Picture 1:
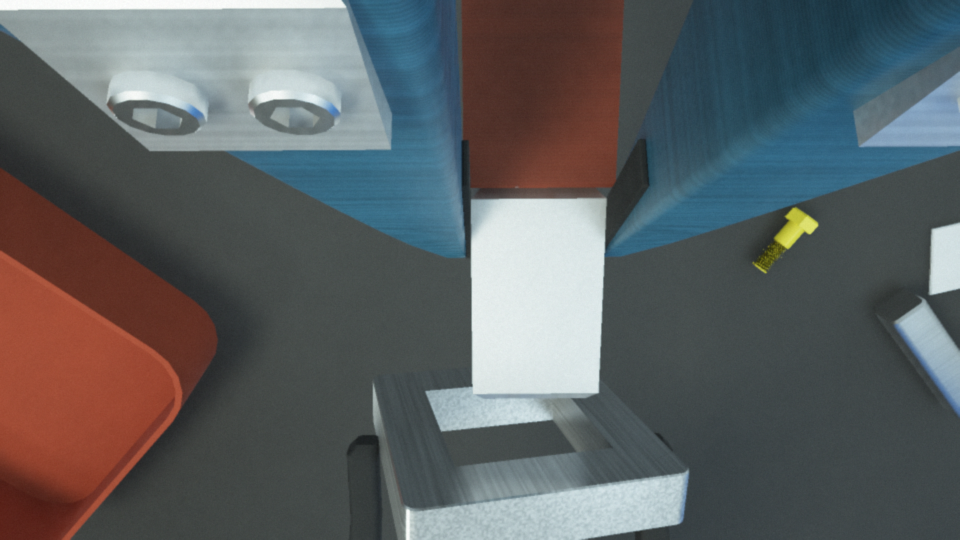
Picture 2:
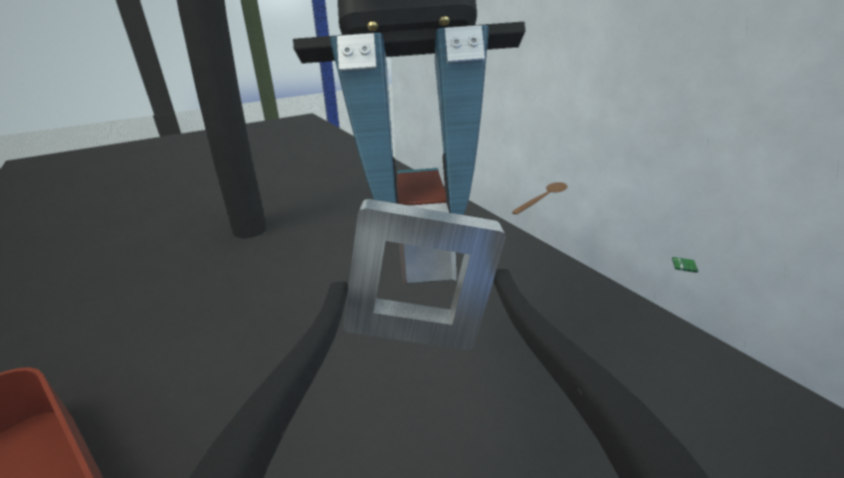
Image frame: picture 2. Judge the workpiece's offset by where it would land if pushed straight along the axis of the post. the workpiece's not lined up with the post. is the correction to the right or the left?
to the right
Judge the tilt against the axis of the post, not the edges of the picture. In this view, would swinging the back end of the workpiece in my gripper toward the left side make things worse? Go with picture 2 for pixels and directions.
Yes
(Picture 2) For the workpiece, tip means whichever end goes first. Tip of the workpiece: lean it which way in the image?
Left
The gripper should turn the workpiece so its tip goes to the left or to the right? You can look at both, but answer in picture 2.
So the tip goes to the left.
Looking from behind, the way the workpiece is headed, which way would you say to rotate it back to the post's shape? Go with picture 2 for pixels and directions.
Counterclockwise.
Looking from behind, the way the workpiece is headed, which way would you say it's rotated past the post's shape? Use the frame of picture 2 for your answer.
Clockwise.
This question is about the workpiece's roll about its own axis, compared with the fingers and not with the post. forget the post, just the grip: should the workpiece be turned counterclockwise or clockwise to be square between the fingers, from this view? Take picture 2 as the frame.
counterclockwise
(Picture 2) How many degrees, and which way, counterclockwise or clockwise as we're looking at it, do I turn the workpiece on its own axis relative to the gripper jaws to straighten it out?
14 degrees counterclockwise
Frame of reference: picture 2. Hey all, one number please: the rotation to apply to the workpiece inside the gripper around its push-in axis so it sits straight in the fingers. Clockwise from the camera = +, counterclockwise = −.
-14°
